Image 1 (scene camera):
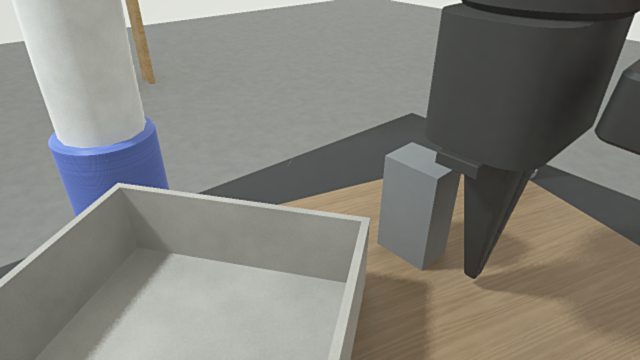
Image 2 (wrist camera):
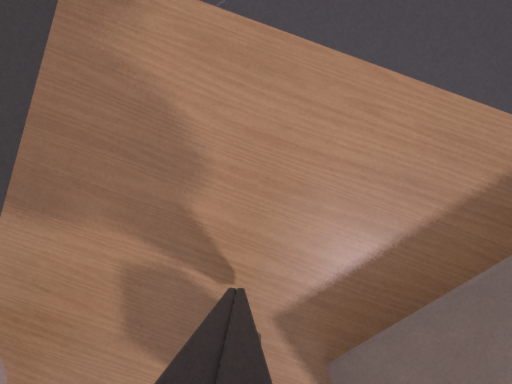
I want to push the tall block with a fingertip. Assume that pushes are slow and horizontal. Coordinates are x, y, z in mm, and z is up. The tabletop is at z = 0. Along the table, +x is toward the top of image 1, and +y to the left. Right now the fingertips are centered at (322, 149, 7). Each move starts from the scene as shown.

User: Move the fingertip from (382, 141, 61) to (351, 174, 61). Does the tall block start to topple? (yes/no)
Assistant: yes

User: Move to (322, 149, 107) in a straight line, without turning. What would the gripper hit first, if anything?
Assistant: Nothing

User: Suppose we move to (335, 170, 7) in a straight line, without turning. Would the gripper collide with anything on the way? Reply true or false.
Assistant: true
